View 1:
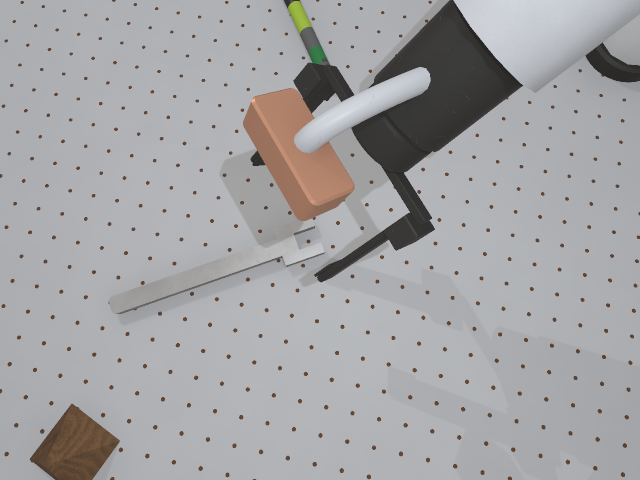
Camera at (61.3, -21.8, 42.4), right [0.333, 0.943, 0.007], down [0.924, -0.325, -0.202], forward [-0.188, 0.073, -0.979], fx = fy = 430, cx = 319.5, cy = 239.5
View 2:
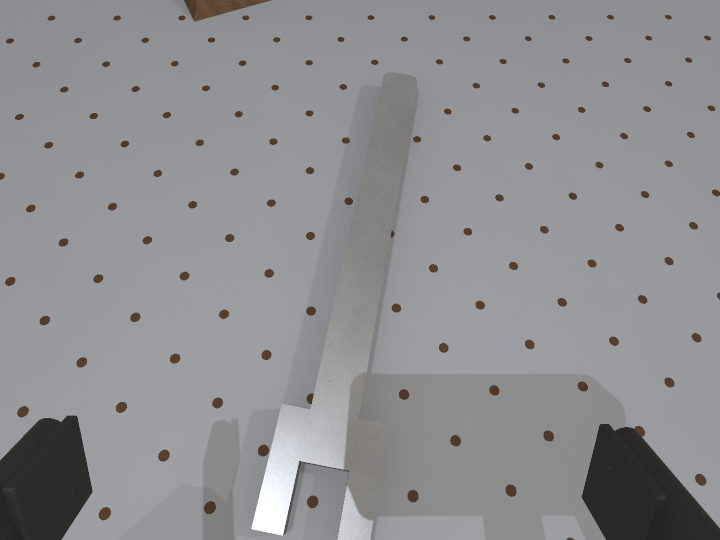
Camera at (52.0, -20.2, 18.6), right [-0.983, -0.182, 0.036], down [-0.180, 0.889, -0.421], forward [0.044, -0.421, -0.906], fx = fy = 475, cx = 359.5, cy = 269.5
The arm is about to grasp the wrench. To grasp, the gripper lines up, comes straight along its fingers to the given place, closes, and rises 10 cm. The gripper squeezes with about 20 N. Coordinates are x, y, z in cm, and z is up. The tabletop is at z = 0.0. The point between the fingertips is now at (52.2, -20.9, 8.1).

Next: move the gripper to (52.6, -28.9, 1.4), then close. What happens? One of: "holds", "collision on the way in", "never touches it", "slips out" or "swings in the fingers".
holds

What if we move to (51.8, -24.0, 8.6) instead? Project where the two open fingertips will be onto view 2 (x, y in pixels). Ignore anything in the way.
(153, 306) and (614, 317)

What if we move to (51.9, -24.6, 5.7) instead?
(192, 322) and (554, 330)

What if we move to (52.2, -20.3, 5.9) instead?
(120, 486) and (547, 491)
